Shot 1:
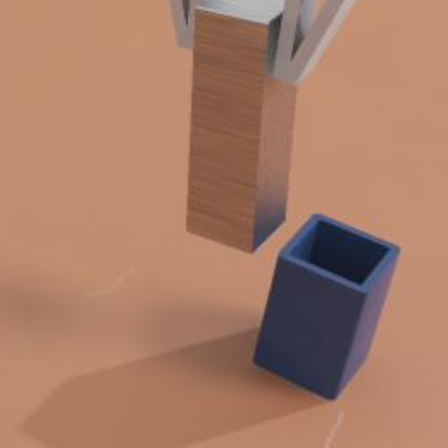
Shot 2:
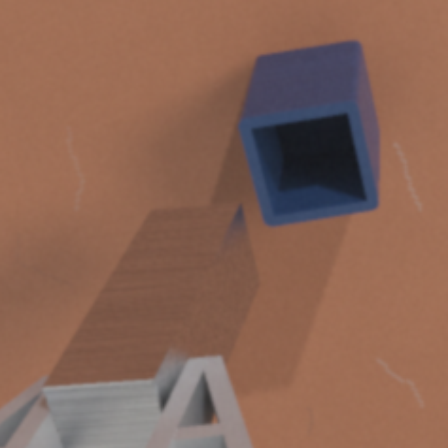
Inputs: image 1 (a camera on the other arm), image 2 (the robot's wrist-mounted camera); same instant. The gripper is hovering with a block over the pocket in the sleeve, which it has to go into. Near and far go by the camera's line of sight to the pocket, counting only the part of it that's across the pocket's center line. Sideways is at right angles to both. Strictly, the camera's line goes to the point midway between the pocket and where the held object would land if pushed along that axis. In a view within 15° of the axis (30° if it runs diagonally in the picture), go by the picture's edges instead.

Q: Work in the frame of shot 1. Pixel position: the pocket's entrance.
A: x=339, y=251
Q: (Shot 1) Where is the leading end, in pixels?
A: x=235, y=226
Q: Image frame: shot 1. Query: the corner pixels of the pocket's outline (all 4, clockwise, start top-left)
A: x=319, y=218, x=391, y=248, x=361, y=285, x=288, y=254
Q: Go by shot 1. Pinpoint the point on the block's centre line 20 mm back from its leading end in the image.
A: x=240, y=144
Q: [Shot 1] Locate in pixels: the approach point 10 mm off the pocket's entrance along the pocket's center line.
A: x=350, y=213
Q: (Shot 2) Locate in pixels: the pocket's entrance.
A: x=310, y=165
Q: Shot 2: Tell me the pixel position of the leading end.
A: x=206, y=246
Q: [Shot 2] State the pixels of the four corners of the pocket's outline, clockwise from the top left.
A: x=250, y=128, x=347, y=112, x=367, y=201, x=273, y=216
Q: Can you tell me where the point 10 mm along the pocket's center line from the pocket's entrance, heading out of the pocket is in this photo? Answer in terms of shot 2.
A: x=306, y=191
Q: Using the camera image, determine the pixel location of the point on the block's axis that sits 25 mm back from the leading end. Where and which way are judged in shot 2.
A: x=166, y=325
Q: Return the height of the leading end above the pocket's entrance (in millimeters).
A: 2.8
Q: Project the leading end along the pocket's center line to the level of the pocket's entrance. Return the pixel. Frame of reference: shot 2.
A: x=208, y=238
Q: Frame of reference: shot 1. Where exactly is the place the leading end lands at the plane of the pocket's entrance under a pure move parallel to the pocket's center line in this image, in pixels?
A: x=233, y=237
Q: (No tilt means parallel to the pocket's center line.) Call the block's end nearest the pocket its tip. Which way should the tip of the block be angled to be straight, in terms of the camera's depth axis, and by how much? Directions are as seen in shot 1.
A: Away from the camera, 2°
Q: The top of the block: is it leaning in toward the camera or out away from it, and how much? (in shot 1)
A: Out away from the camera, 2 degrees
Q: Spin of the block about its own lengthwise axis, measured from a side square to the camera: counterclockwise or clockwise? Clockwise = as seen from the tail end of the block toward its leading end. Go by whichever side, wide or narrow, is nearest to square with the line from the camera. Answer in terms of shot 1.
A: clockwise
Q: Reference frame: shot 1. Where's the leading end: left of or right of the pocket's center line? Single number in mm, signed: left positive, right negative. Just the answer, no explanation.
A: 21.1
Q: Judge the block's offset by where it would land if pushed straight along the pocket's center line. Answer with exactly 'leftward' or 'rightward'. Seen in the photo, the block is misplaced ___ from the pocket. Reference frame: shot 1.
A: leftward
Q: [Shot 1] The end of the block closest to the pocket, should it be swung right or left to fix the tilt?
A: It should be swung left.
